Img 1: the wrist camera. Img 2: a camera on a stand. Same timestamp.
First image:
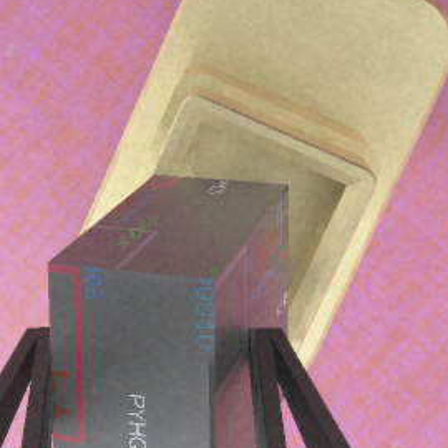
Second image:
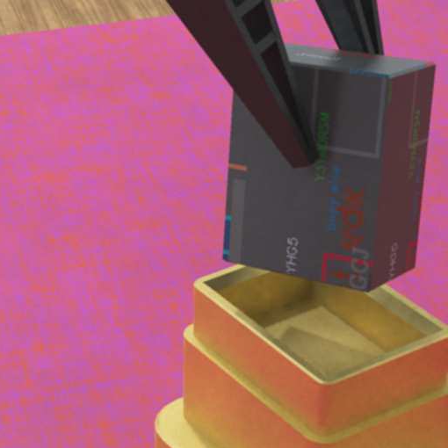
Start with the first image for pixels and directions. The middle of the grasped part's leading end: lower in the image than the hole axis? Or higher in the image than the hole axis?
lower

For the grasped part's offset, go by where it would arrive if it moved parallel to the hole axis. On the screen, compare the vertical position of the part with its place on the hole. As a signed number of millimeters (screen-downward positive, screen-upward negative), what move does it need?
-1.2 mm

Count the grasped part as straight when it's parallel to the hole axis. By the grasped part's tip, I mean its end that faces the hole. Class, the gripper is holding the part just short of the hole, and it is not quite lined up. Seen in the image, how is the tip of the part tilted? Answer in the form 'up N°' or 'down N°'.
up 5.6°

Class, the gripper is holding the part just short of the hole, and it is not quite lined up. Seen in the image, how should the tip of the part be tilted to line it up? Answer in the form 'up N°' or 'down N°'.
down 5.6°

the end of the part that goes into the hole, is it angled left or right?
right

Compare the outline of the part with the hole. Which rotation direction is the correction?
Clockwise

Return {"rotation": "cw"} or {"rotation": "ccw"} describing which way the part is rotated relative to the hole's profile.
{"rotation": "ccw"}
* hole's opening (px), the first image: x=226, y=260
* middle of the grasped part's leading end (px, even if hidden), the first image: x=221, y=281
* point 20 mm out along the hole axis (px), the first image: x=224, y=294
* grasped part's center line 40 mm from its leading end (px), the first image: x=133, y=397
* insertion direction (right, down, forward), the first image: [0.06, -0.11, 0.99]
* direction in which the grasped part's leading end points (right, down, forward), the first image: [0.30, -0.20, 0.93]
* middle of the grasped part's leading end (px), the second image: x=318, y=265
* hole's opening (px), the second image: x=319, y=305
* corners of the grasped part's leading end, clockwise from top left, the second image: x=225, y=261, x=272, y=241, x=411, y=270, x=368, y=292
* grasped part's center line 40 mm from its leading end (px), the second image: x=334, y=64
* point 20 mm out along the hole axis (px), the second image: x=325, y=218
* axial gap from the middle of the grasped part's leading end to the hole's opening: 8.6 mm
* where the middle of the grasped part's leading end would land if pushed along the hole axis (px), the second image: x=315, y=302
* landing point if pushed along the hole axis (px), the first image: x=222, y=267

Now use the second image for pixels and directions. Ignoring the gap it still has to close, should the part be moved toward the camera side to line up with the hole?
Yes
